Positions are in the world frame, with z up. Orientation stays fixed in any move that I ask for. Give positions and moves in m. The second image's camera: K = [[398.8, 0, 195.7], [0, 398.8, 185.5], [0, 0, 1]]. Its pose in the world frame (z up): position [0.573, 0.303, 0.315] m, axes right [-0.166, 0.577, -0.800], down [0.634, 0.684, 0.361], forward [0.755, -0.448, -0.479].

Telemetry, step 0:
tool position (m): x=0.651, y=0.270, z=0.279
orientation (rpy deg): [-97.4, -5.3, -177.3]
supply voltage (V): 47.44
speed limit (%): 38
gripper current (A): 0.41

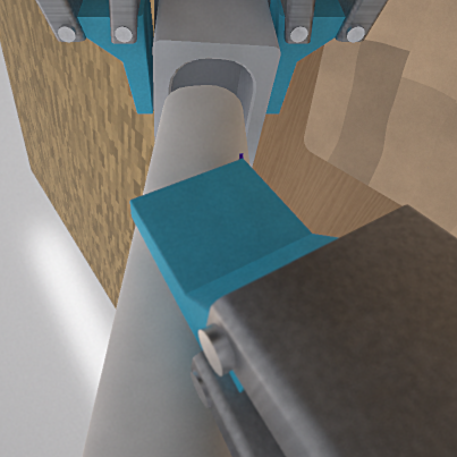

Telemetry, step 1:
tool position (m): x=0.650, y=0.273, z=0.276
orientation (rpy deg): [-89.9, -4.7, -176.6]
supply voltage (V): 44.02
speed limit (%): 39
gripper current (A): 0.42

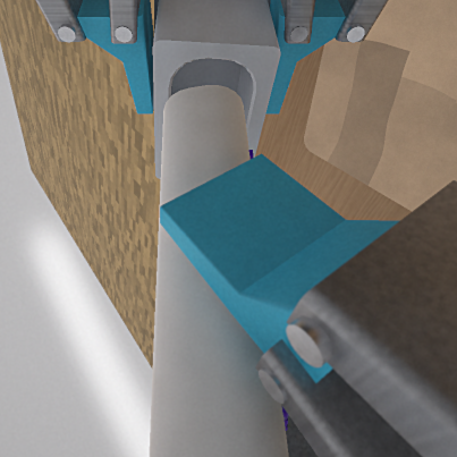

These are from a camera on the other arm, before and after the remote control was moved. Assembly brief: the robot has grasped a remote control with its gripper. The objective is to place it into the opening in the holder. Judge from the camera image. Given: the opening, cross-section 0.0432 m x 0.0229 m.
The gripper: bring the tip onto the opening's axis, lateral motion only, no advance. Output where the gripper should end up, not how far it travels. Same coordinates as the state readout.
x=0.654, y=0.273, z=0.276
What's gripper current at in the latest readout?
0.42 A
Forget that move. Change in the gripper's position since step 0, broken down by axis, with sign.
x=-0.001, y=0.003, z=-0.003
